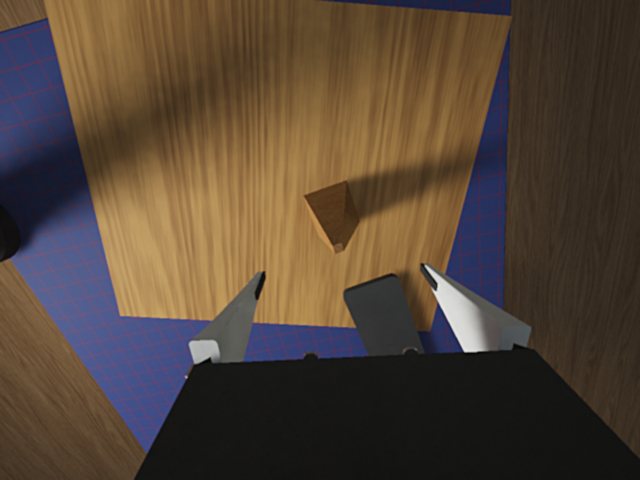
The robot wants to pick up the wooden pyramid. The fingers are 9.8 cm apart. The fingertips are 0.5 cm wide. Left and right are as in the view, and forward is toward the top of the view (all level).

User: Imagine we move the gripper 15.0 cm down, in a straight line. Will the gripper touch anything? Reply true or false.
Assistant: true

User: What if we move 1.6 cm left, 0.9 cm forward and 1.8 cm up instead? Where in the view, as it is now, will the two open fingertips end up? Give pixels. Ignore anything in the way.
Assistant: (230, 276) and (403, 267)

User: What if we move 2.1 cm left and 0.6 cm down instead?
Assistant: (235, 270) and (384, 262)

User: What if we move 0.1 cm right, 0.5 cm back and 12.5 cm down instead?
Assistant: (288, 221) and (381, 216)

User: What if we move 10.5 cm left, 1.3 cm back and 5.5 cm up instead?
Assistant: (26, 354) and (230, 345)

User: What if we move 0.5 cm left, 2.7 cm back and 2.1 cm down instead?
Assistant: (266, 292) and (398, 286)

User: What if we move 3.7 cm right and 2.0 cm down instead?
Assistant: (323, 260) and (463, 253)

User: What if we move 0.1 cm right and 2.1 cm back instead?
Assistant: (269, 302) and (416, 295)
